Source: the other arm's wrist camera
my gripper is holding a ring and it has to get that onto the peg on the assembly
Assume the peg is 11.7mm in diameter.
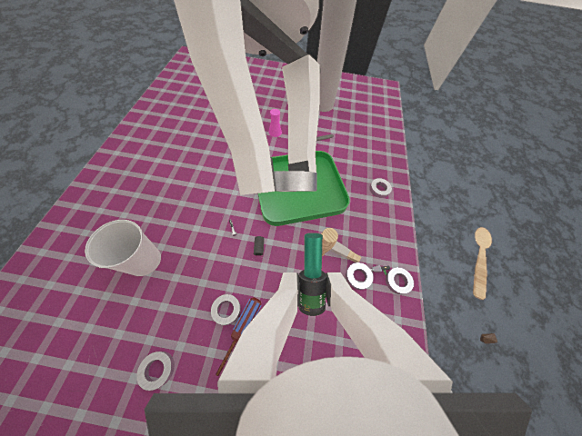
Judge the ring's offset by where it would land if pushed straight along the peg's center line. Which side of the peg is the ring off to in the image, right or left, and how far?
Left, 18 mm
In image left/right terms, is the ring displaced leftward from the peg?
Yes
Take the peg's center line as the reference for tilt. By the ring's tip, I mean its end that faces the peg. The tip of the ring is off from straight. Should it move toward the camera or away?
away
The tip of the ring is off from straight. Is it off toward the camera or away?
toward
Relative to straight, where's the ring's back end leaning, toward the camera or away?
It's leaning away from the camera.
